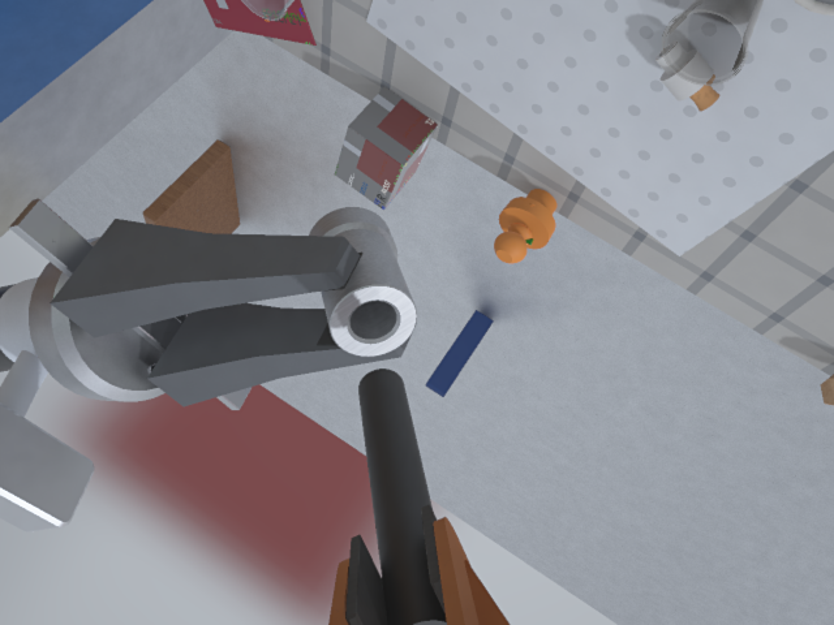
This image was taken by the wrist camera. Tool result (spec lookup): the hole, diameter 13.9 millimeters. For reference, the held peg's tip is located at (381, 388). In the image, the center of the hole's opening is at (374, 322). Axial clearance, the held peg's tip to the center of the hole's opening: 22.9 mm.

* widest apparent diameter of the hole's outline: 48 px
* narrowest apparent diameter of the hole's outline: 38 px
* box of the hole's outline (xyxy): [350, 302, 397, 341]
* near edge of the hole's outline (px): (368, 303)
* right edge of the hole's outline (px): (397, 315)
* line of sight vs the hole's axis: 38°
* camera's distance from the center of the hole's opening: 21.8 cm
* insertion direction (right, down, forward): [-0.23, -0.57, 0.78]
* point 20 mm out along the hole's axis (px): (388, 365)
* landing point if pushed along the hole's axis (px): (366, 337)
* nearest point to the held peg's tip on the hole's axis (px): (390, 372)

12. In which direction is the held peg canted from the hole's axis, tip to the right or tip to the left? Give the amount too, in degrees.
right, 3°

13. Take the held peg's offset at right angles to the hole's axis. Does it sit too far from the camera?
Yes.

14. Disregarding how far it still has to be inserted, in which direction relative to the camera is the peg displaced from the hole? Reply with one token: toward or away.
away

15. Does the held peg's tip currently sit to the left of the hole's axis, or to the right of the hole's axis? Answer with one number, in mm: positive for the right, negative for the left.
-3.5

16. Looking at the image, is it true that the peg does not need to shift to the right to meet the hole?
No

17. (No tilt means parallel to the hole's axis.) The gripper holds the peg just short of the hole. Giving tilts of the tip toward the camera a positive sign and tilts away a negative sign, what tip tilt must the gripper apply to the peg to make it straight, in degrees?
+9°

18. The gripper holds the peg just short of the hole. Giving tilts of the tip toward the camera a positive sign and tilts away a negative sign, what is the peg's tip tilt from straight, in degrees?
-9°
